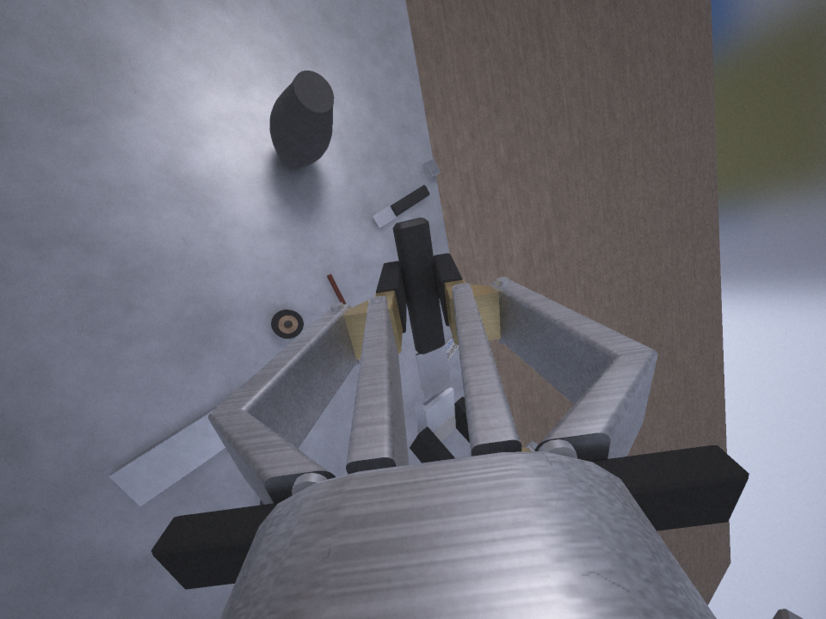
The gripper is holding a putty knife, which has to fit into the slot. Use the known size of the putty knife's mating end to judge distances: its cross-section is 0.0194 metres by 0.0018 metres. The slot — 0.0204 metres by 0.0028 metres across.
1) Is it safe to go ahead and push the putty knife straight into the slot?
Not yet. Tilt the putty knife's back end 3° right and 3° away from the camera, pivoting on its tip. Twist it 20° counterclockwise, as seen from its back end. Move the putty knife 2.3 mm left and 7.8 mm away from the camera. Then guide it straight in.
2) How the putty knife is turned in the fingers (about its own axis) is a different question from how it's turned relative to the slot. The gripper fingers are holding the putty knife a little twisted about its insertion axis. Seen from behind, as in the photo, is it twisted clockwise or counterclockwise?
Counterclockwise
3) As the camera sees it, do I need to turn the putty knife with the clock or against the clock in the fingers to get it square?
with
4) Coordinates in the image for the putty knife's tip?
(437, 392)
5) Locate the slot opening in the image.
(434, 396)
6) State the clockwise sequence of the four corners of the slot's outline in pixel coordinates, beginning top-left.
(422, 403), (442, 387), (445, 389), (425, 405)
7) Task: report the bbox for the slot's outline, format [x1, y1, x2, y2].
[422, 387, 445, 405]
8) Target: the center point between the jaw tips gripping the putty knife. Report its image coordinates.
(419, 277)
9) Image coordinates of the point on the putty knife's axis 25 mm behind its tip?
(432, 360)
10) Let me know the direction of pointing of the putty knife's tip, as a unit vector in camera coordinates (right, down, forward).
[0.15, 0.89, 0.43]
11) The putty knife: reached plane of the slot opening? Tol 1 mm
no
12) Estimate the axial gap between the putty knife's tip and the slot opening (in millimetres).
8.3
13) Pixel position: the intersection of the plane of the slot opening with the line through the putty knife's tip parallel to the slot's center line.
(438, 403)
